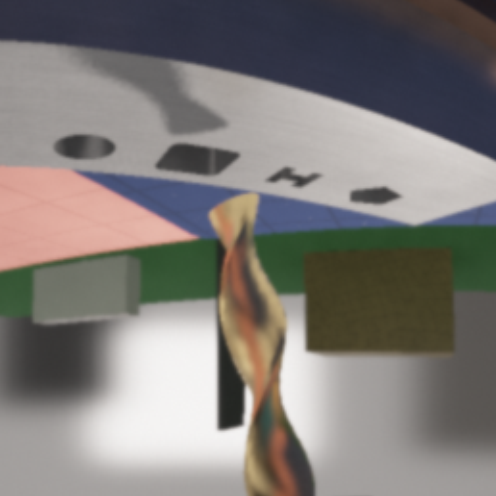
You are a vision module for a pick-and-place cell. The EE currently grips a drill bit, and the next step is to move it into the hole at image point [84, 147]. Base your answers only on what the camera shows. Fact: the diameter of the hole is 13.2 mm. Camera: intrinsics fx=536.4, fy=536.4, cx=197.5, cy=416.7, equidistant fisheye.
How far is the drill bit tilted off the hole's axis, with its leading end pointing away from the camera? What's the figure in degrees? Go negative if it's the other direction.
+17
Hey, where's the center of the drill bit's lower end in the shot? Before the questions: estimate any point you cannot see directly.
x=233, y=206
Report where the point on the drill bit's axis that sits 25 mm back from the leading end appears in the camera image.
x=253, y=318
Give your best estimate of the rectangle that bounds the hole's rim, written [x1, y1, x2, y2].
[52, 134, 115, 159]
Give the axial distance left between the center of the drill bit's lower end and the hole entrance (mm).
13.6 mm
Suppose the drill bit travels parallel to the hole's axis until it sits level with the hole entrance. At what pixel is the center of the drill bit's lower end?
x=232, y=146
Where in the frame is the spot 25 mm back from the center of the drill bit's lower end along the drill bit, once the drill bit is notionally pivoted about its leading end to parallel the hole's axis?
x=234, y=328
